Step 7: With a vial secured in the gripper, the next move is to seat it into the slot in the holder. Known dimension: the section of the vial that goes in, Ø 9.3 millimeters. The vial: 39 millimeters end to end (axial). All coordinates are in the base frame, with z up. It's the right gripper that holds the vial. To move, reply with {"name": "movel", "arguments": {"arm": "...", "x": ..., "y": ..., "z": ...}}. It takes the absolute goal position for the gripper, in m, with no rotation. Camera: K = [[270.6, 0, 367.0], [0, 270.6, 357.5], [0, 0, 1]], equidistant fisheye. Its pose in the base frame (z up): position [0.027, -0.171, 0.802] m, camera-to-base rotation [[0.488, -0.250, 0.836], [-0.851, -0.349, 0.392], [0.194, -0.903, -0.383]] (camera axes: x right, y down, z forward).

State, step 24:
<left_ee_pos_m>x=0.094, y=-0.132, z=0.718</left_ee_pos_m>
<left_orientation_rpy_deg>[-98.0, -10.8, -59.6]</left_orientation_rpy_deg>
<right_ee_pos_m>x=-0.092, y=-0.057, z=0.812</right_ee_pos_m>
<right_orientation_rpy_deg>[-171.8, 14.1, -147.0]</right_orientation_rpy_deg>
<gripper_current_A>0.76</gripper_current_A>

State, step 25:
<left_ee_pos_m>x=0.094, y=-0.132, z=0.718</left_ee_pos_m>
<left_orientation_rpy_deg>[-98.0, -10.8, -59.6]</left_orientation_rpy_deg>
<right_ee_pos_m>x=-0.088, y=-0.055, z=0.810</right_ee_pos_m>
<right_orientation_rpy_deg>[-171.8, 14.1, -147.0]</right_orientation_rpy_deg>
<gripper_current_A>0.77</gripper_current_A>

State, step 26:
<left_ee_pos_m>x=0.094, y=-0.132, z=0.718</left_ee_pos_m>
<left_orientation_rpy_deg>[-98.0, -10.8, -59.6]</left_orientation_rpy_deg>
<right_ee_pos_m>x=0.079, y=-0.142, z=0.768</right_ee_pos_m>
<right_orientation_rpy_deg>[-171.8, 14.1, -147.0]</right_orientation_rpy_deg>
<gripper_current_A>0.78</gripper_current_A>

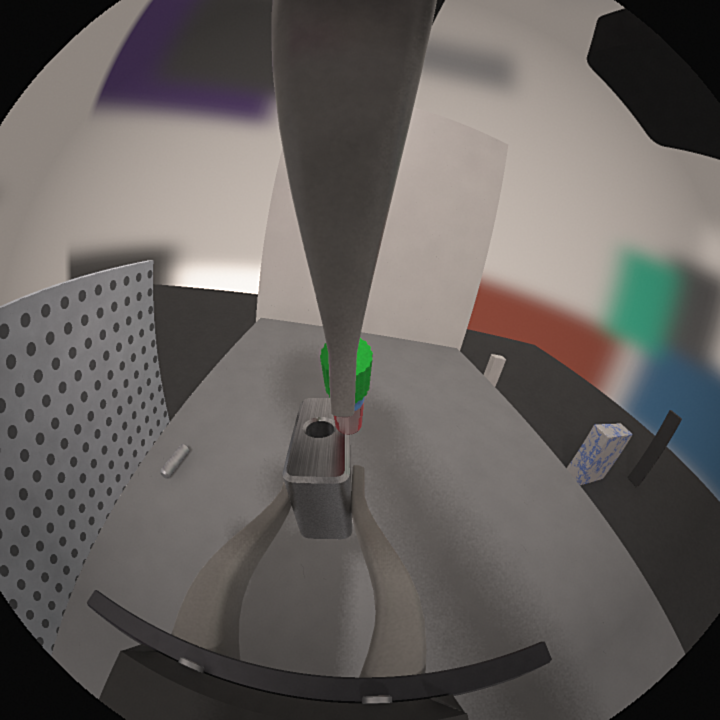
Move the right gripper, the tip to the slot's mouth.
{"name": "movel", "arguments": {"arm": "right", "x": 0.074, "y": -0.134, "z": 0.764}}
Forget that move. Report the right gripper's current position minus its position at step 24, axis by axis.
x=0.171, y=-0.085, z=-0.044
